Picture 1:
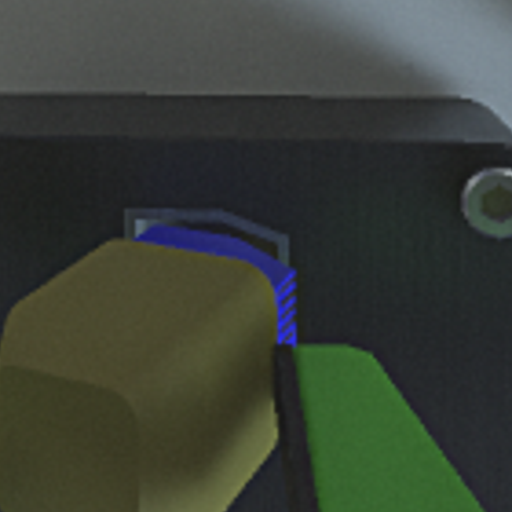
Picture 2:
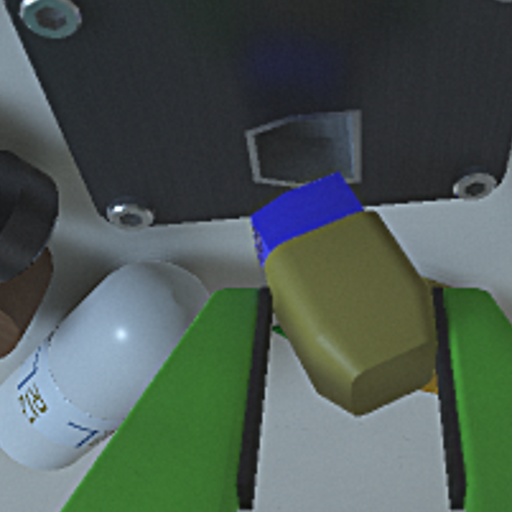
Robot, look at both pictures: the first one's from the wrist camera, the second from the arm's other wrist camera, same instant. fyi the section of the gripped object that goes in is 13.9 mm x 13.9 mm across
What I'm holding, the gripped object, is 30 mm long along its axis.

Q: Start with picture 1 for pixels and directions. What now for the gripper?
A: Tilt the gripped object's rear end 20.6° right and 6.1° closer to the camera, pivoting on its tip. Move the gripped object 1.9 mm left and 2.4 mm farther from the camera. Then guide it straight in.
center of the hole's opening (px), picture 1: (207, 291)
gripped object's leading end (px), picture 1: (224, 307)
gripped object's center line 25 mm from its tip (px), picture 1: (95, 428)
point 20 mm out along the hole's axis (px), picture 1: (196, 370)
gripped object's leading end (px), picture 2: (296, 219)
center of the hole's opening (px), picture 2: (305, 152)
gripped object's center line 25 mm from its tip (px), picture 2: (376, 350)
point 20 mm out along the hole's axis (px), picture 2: (316, 264)
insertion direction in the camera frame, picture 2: [-0.10, -0.86, 0.49]
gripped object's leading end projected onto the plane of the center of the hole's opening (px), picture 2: (292, 163)
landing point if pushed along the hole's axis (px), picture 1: (228, 270)
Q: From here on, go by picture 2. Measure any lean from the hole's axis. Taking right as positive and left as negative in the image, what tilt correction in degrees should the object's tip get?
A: 21.2°
